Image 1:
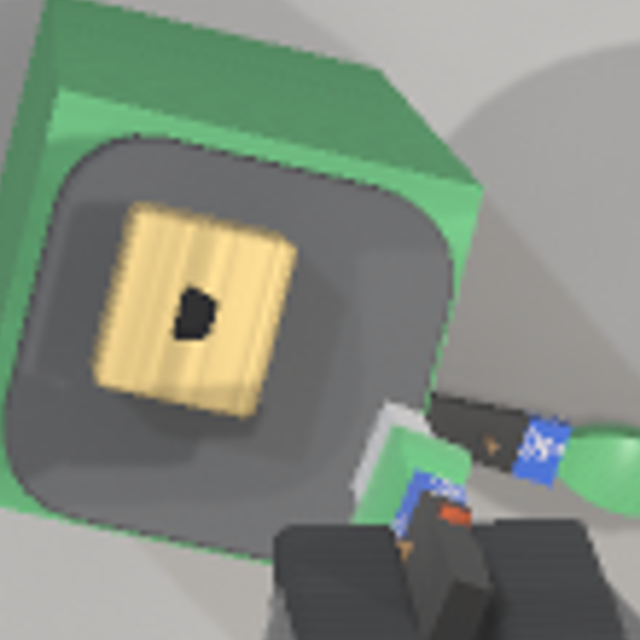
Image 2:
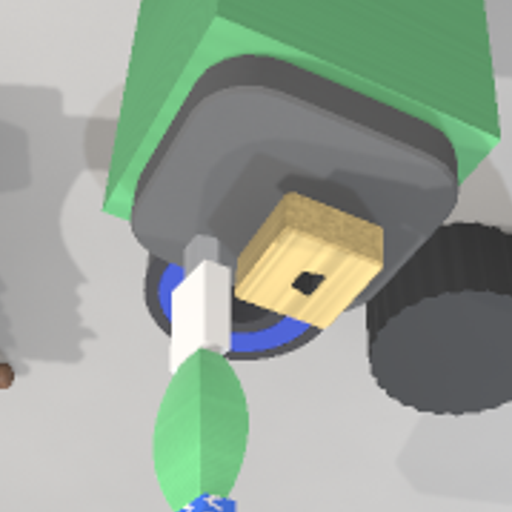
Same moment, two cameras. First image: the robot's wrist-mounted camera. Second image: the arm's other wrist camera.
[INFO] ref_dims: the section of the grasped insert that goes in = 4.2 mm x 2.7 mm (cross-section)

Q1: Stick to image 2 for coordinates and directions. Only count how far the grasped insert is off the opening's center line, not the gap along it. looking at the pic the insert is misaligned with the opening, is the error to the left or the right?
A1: to the left
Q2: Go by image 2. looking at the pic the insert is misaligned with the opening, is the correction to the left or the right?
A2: to the right
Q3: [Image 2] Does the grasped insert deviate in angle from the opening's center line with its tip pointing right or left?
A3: Left
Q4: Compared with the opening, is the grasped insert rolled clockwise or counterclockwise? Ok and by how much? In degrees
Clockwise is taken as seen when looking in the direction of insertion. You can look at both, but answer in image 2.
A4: Hard to tell from this view: probably between 13 degrees clockwise and 15 degrees counterclockwise. I'd look again from closer, or from another side.
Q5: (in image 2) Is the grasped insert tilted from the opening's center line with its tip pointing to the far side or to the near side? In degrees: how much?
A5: 3 degrees to the near side
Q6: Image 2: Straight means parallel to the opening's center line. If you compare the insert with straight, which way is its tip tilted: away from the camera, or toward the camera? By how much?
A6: Toward the camera, 3 degrees
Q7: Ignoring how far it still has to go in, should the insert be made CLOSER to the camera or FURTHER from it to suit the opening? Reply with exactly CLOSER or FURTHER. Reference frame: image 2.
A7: FURTHER
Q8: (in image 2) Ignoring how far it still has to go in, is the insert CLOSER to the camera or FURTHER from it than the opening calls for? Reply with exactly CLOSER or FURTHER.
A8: CLOSER
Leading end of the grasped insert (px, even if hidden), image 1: [382, 437]
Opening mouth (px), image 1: [196, 315]
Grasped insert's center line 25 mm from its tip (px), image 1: [408, 501]
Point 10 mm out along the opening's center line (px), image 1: [209, 337]
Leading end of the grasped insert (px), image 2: [200, 243]
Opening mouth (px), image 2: [307, 282]
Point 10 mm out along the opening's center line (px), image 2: [303, 346]
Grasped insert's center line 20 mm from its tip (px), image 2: [199, 393]
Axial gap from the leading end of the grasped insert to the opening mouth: 5.5 mm
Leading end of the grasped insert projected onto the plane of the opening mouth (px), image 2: [204, 209]
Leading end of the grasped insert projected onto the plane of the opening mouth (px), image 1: [371, 423]
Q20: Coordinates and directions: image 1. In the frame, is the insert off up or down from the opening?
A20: down
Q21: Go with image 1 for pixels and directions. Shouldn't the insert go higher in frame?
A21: Yes
